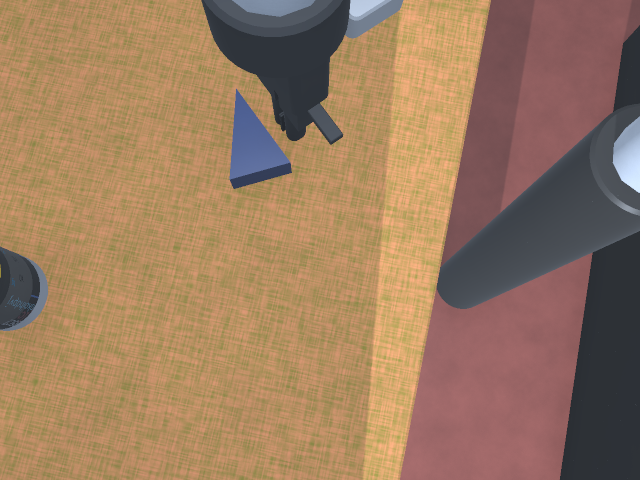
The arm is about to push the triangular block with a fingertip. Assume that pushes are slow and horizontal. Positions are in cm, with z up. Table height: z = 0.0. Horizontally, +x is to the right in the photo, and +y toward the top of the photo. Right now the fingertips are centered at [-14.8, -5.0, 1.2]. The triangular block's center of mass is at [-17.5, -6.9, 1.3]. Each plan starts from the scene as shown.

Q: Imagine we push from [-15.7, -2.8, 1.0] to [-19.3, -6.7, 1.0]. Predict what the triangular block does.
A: It slides, and turns counterclockwise by about 50° (seen from above).

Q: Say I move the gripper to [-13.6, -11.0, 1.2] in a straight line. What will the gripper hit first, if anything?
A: The triangular block

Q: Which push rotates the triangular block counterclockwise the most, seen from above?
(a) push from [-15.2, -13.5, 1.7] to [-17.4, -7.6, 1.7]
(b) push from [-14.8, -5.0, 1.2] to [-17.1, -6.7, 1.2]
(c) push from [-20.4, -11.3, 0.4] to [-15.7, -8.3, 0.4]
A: (c)

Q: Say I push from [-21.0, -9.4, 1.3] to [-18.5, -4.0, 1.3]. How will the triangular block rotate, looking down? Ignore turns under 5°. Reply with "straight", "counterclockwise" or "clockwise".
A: clockwise

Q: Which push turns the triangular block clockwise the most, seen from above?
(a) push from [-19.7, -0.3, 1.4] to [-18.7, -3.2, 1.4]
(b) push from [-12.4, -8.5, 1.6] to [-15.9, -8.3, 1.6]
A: (b)

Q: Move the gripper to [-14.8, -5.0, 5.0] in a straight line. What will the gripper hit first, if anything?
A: Nothing

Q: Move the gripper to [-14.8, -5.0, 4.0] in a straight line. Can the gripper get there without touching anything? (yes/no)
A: yes

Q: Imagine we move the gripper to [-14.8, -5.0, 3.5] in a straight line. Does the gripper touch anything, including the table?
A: No
